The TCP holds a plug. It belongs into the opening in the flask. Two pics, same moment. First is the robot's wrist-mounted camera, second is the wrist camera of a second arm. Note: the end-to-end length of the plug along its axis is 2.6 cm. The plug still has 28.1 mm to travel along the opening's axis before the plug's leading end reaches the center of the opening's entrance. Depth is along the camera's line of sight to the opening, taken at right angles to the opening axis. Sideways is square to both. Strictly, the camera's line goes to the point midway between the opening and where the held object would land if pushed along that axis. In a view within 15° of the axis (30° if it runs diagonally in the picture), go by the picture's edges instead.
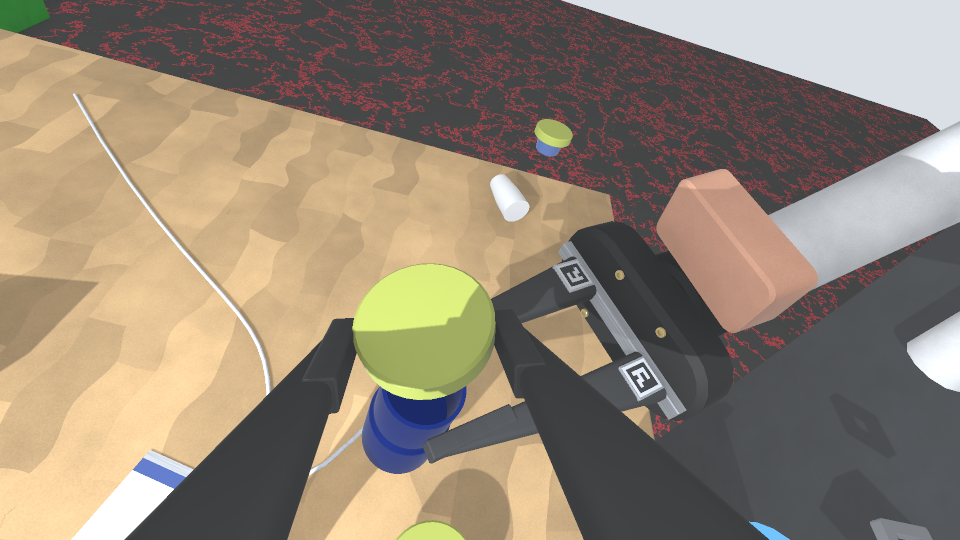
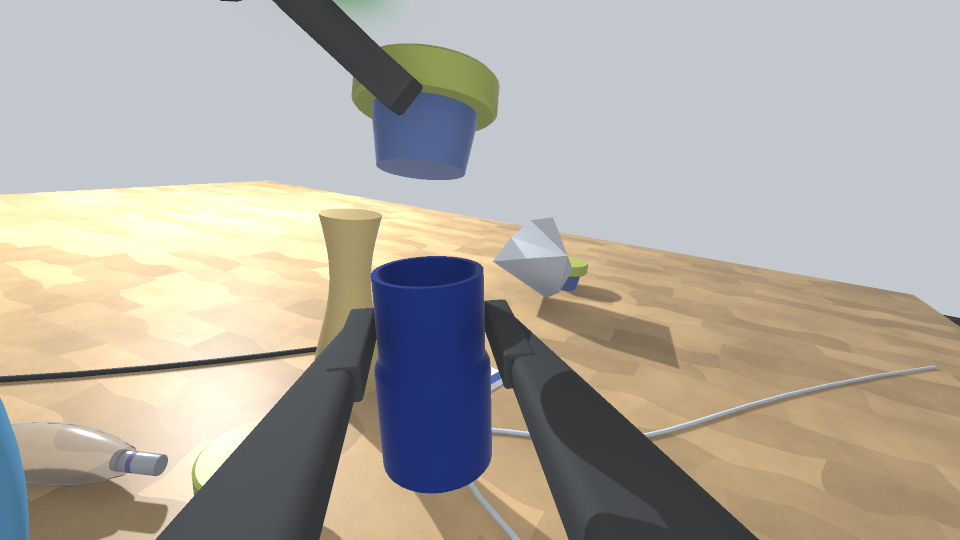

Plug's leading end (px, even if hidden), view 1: (433, 358)
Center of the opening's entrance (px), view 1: (425, 386)
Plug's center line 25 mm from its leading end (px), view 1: (424, 320)
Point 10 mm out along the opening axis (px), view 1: (430, 375)
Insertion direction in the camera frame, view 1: [-0.29, 0.57, 0.77]
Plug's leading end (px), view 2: (421, 170)
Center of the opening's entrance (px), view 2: (427, 270)
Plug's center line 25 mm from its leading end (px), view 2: (427, 81)
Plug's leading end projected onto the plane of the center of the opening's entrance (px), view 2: (426, 267)
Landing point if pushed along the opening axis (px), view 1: (417, 389)
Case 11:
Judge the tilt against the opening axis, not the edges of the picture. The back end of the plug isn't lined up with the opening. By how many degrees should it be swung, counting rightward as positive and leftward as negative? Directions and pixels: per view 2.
-8°
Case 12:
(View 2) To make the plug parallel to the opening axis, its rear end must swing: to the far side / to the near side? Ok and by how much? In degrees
Near side, 17°
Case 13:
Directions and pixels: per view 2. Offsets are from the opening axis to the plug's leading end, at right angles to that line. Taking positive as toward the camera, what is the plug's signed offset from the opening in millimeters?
-3 mm
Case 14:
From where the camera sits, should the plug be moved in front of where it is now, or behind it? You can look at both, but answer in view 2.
in front
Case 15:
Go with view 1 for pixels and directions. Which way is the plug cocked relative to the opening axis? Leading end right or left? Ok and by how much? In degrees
Right, 17°
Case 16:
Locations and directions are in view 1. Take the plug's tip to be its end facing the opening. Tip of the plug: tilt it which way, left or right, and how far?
17° to the left
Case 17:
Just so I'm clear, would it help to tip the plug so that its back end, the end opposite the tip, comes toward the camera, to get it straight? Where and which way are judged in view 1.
No
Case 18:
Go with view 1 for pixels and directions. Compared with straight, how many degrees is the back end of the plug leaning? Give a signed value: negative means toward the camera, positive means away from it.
-8°
